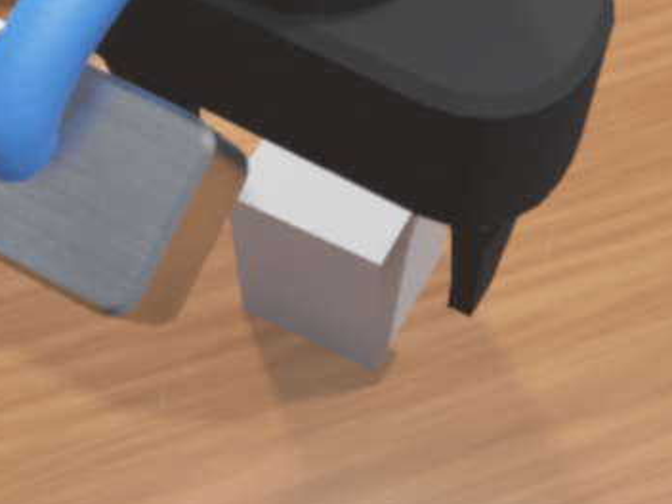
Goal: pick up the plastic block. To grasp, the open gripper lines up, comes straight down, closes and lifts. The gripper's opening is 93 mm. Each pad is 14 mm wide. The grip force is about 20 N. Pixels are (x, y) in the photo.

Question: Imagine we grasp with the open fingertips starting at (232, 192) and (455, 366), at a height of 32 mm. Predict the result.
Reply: It's held firmly, and lifts cleanly.
